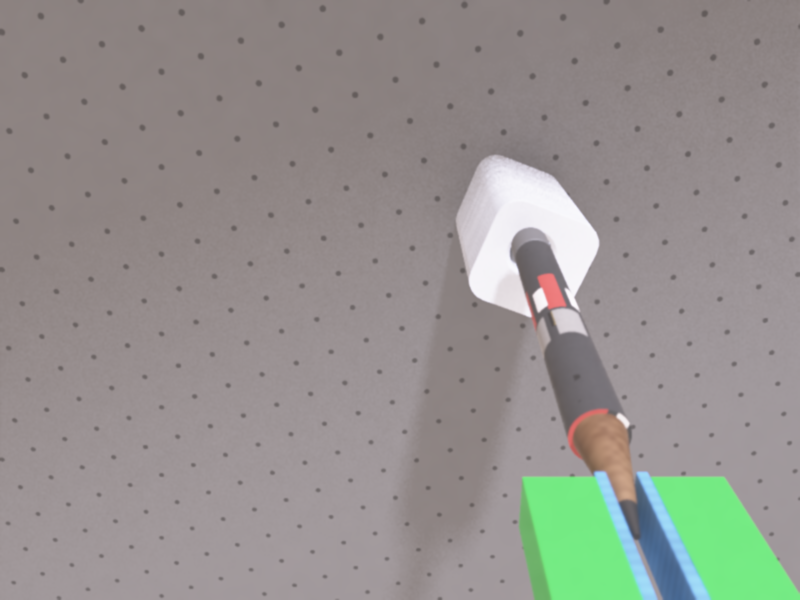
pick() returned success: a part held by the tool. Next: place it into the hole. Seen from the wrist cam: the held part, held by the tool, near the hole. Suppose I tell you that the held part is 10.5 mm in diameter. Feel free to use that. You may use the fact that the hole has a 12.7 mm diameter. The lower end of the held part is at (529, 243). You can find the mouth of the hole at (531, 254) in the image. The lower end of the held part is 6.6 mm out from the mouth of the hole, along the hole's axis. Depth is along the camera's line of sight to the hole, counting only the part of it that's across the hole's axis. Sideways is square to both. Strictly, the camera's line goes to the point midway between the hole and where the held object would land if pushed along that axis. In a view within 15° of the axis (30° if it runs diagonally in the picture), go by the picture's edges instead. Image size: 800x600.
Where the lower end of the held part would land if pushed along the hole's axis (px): (525, 236)
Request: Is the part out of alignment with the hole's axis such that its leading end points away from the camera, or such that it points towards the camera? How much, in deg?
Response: 1° away
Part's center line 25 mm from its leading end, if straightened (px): (544, 274)
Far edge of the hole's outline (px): (539, 272)
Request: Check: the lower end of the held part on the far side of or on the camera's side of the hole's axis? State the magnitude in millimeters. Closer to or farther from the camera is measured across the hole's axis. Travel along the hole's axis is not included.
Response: 5.8 mm to the camera's side
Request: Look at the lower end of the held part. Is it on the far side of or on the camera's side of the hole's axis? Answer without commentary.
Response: Camera's side
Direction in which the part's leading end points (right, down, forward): [0.04, -0.39, 0.92]
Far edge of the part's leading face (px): (535, 256)
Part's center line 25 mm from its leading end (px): (540, 274)
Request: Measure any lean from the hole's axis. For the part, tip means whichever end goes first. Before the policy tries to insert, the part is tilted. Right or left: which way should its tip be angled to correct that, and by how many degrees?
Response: Left, 2 degrees
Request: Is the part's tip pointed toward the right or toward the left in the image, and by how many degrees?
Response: Toward the right, 2°
